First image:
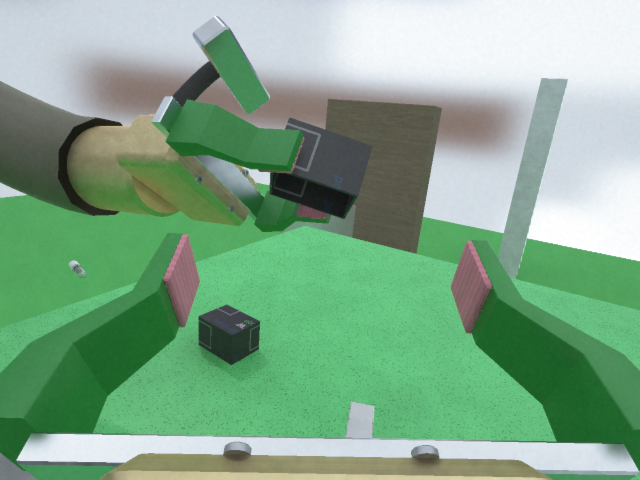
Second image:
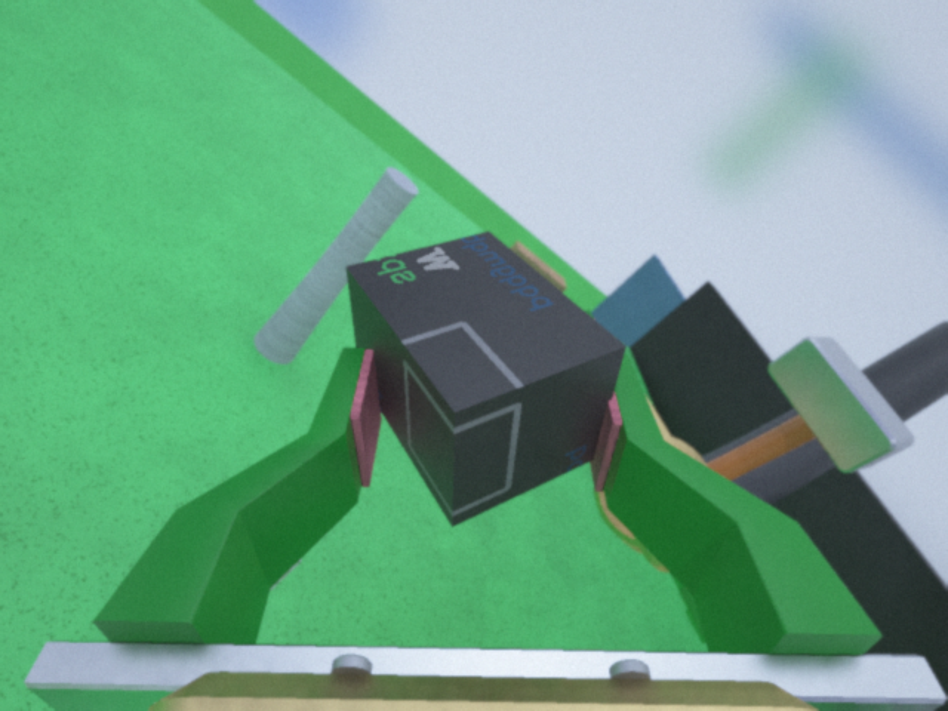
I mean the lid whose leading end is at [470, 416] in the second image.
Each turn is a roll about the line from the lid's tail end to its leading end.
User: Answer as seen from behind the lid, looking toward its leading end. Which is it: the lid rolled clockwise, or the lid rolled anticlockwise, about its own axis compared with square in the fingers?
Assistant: Anticlockwise

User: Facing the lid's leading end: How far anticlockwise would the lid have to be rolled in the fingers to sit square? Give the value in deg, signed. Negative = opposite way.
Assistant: 30

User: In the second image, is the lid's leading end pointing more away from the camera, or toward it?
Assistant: Away
